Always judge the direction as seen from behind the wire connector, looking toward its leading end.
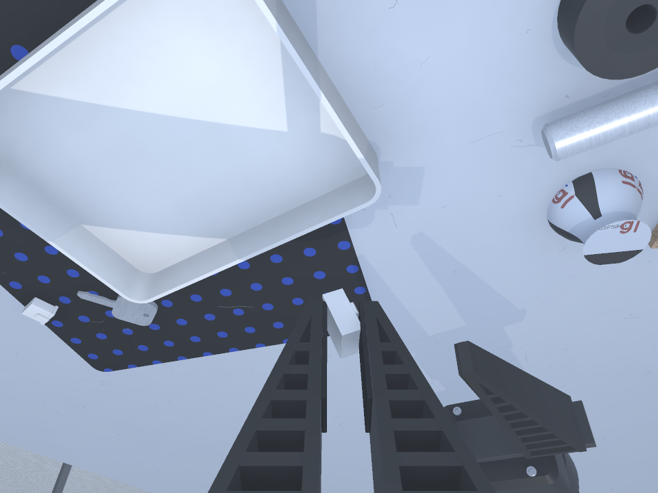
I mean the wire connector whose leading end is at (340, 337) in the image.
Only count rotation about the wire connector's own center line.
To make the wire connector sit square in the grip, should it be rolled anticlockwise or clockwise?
Clockwise
